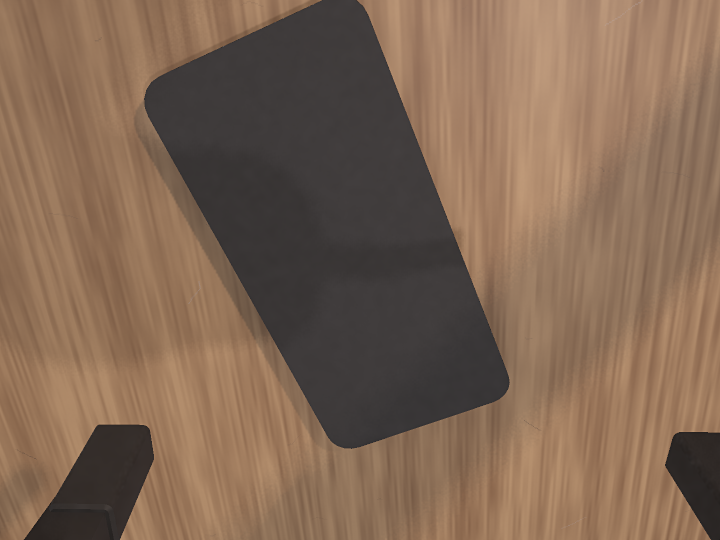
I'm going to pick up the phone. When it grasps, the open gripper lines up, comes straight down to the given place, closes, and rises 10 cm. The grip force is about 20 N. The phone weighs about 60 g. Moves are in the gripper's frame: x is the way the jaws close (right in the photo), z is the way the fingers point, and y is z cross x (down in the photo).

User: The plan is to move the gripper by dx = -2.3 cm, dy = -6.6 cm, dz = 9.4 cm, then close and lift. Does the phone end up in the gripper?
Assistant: No.

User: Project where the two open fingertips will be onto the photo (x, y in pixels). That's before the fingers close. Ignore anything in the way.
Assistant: (141, 0) and (479, 6)

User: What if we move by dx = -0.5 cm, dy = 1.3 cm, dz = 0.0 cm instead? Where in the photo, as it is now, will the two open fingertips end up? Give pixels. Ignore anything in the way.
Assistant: (131, 498) and (621, 505)

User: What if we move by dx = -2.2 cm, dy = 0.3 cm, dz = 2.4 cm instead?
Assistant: (84, 373) and (509, 379)

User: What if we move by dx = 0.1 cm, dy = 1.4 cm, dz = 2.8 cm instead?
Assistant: (201, 409) and (602, 415)
